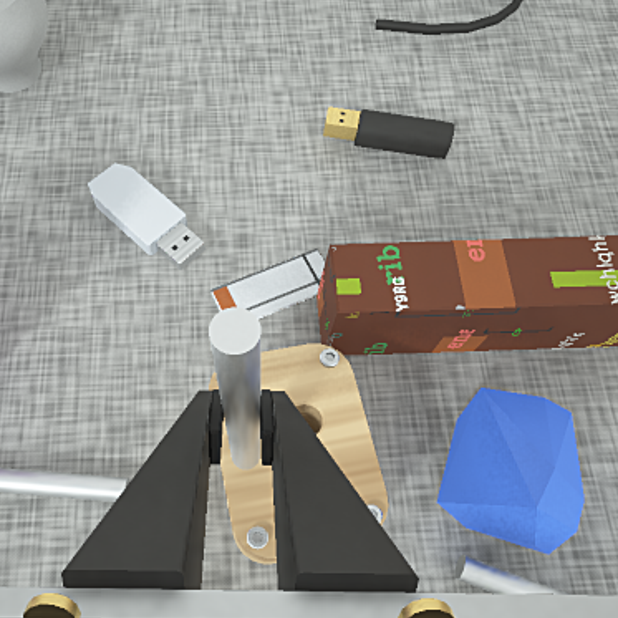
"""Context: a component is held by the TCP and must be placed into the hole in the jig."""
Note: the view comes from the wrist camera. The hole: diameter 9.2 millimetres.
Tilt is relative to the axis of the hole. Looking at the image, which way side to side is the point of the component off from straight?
Right
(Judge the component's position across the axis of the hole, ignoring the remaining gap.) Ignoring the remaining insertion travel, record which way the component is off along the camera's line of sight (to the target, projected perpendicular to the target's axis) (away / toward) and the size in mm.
Toward, 14.0 mm
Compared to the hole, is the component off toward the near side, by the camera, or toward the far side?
Toward the near side, 14.0 mm.
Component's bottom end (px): [245, 455]
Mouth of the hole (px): [305, 420]
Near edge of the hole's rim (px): [302, 436]
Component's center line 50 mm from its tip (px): [239, 382]
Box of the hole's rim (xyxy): [288, 403, 322, 437]
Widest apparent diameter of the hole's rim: 35 px
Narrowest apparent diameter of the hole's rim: 33 px
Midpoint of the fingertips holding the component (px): [241, 404]
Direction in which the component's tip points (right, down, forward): [0.03, 0.35, 0.94]
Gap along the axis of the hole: 4.5 mm
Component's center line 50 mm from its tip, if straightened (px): [248, 385]
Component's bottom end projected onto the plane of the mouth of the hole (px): [245, 459]
